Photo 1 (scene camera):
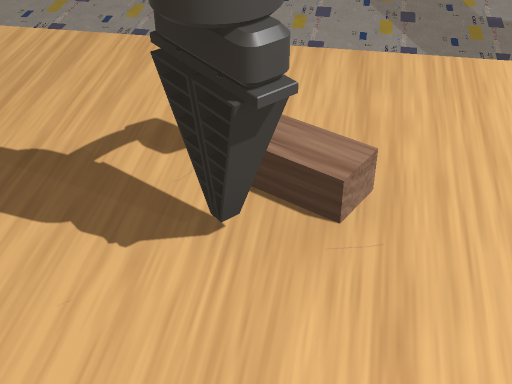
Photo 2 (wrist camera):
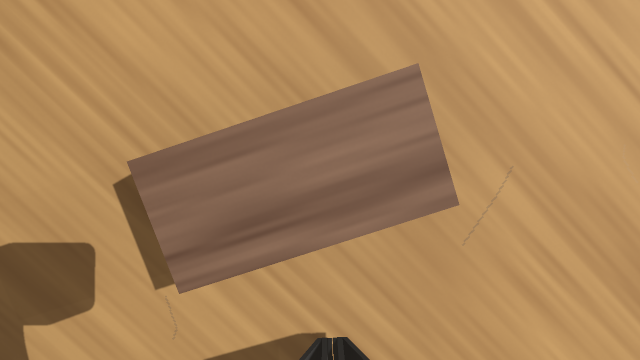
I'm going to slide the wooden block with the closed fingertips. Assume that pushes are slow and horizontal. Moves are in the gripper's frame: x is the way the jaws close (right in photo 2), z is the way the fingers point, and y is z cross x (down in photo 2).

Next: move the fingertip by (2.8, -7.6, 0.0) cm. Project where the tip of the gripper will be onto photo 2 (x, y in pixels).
(413, 125)

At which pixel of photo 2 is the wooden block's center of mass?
(297, 176)

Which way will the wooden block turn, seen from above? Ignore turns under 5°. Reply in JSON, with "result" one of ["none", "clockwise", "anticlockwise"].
{"result": "anticlockwise"}
